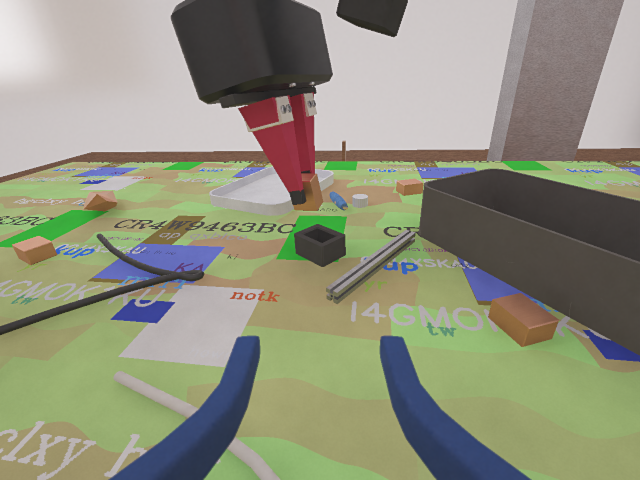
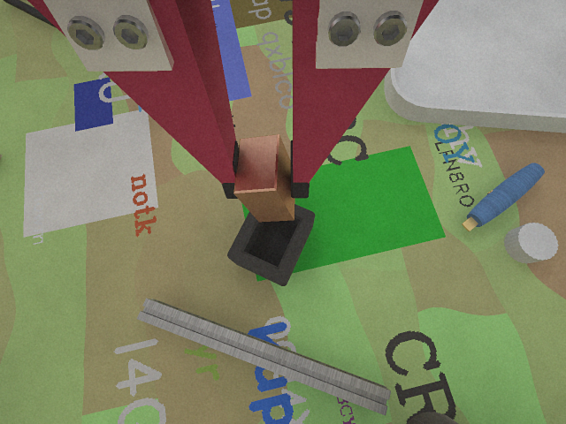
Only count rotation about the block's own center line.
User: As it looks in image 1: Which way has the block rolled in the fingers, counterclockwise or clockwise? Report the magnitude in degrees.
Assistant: Clockwise, 2.0°
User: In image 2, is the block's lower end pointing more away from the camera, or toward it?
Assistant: Away
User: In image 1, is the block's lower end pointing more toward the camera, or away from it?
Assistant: Away
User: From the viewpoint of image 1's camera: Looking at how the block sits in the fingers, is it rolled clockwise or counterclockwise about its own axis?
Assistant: Clockwise
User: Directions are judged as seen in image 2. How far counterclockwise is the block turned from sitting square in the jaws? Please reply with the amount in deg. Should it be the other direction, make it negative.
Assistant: -2.0
